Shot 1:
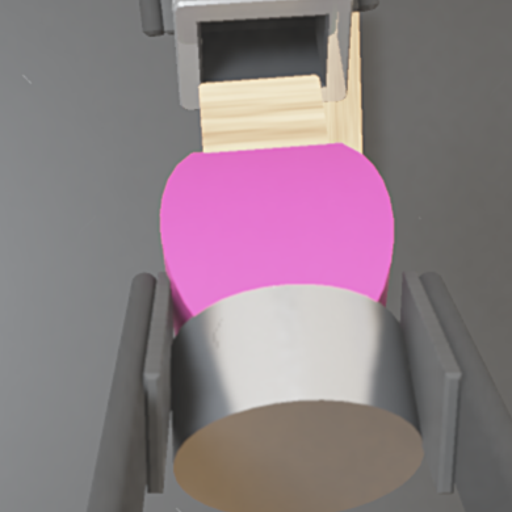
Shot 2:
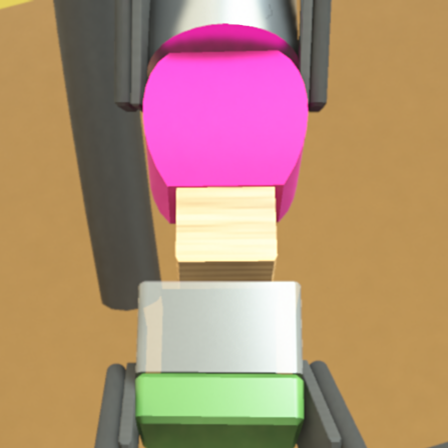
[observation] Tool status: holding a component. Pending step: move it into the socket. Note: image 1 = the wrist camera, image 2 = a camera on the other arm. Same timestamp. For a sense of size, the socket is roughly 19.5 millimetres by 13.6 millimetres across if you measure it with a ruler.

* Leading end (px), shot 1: (259, 107)
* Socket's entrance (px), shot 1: (263, 55)
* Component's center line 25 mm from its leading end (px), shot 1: (272, 228)
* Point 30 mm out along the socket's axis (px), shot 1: (276, 189)
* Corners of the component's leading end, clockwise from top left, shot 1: (201, 84), (315, 75), (313, 130), (205, 138)
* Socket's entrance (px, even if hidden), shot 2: (219, 305)
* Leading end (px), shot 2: (225, 275)
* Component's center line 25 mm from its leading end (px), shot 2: (224, 163)
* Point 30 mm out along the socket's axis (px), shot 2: (220, 160)
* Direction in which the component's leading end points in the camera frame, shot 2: [-0.02, 0.93, -0.37]
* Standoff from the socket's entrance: 7.7 mm
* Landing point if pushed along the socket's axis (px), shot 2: (225, 313)
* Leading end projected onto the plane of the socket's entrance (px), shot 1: (256, 75)
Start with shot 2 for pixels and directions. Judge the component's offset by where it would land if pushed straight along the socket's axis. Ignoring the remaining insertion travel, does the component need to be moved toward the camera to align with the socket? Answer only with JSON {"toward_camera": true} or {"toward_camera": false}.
{"toward_camera": true}
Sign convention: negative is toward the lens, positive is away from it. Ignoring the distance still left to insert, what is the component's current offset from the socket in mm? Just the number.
4.1
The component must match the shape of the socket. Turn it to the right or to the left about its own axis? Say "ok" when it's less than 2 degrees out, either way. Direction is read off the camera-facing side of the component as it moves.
ok
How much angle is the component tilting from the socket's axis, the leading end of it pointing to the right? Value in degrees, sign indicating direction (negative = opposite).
1
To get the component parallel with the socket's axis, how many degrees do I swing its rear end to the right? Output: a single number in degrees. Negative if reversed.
1
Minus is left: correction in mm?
-1.2 mm
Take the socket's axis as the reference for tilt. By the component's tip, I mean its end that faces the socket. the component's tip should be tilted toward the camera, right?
no
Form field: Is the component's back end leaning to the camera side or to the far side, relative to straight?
The back end leans 3° to the far side.
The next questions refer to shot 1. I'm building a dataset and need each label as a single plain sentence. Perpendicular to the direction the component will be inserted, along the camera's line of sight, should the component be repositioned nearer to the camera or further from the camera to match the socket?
It should be repositioned nearer to the camera.
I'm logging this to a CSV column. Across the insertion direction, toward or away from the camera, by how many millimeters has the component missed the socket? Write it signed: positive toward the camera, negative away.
-4.0
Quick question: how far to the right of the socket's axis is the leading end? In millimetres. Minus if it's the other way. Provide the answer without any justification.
-1.4
